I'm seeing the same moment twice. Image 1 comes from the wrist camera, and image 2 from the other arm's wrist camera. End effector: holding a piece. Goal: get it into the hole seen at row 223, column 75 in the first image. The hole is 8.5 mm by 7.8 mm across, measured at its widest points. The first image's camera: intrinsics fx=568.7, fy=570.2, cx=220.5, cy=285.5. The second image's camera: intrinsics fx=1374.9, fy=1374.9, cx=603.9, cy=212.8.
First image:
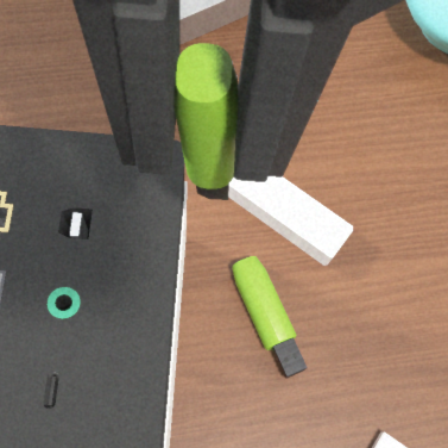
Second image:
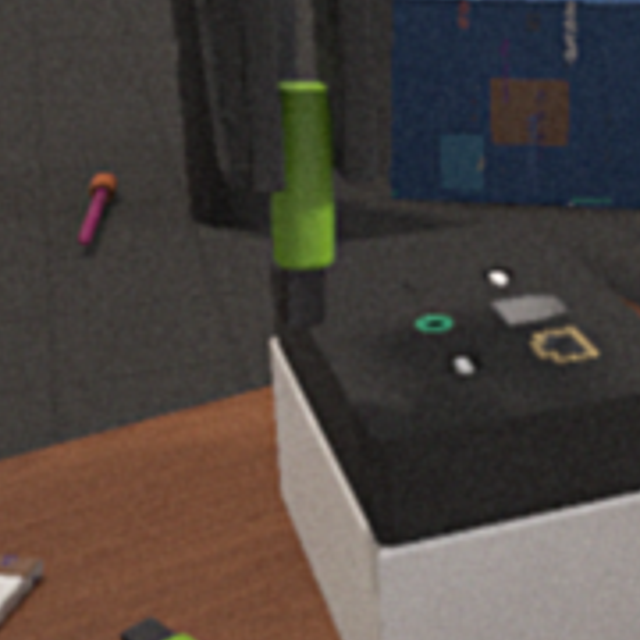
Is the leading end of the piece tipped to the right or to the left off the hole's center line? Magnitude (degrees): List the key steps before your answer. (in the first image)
Leading end at [213, 183]
30 mm back along its center line: [208, 121]
If it were straight, that would be at [222, 105]
The difference has a component of 17.0 px to the left
At about 5.48 px/mm, that's 17.0 / 5.48 = 3.1 mm
Its upper end leans asin(3.1 / 30) = 6° that way, so its leading end points to the right
=> right, 6°

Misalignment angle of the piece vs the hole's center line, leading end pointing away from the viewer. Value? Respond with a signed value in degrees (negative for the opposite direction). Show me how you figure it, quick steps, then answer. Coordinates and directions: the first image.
Leading end at [213, 183]
30 mm back along its center line: [208, 121]
If it were straight, that would be at [222, 105]
The difference has a component of 13.2 px toward the viewer
At about 4.86 px/mm, that's 13.2 / 4.86 = 2.7 mm
Its upper end leans asin(2.7 / 30) = 5° that way, so its leading end points away from the viewer
=> 5
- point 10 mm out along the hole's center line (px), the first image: [67, 206]
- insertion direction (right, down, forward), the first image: [-0.07, 0.30, 0.95]
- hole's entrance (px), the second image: [464, 362]
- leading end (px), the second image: [302, 321]
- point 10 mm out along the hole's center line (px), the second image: [463, 319]
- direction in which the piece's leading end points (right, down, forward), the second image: [-0.04, 0.98, 0.21]
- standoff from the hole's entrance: 17.6 mm
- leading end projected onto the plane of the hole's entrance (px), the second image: [307, 401]
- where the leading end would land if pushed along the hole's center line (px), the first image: [210, 214]

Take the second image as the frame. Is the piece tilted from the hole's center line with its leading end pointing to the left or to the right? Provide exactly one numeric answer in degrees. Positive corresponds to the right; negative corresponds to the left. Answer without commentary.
-3

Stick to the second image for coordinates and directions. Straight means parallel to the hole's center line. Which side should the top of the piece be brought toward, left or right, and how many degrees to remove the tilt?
Left, 3°
